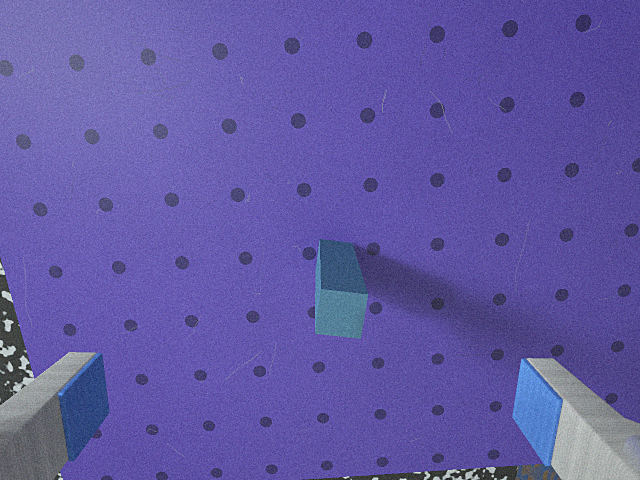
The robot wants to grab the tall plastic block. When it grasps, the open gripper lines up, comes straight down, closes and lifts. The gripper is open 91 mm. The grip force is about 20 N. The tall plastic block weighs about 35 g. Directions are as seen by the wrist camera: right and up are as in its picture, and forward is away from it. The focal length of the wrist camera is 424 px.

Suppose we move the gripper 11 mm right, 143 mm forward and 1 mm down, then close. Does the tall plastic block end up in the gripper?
Yes.
